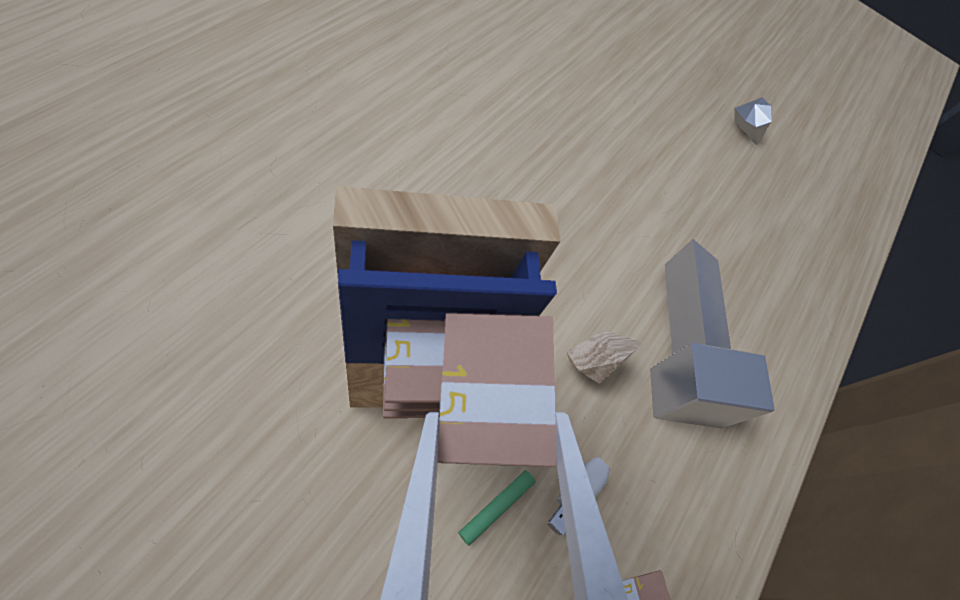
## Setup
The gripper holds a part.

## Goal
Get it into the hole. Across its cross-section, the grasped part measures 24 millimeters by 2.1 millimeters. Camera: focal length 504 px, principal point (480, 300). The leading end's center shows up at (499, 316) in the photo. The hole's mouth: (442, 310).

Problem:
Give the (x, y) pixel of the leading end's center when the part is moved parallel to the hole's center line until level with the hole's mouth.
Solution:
(498, 306)

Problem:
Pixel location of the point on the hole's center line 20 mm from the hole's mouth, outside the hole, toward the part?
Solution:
(444, 396)

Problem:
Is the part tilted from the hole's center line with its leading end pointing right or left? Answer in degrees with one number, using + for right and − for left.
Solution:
5

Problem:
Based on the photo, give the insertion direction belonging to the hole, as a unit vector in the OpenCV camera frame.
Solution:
[-0.05, -0.90, 0.42]

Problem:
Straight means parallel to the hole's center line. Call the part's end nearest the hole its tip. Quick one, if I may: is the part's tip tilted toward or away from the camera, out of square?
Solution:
Toward

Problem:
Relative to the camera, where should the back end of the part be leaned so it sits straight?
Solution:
Toward the camera

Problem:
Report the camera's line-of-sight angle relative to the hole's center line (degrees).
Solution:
66

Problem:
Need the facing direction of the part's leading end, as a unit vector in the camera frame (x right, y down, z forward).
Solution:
[0.03, -0.93, 0.36]

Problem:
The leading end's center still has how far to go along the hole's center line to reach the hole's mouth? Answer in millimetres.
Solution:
2.5 mm

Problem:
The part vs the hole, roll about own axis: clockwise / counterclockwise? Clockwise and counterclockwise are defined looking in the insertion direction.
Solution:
counterclockwise

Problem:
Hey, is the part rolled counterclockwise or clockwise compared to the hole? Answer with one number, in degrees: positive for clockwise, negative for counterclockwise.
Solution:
-12
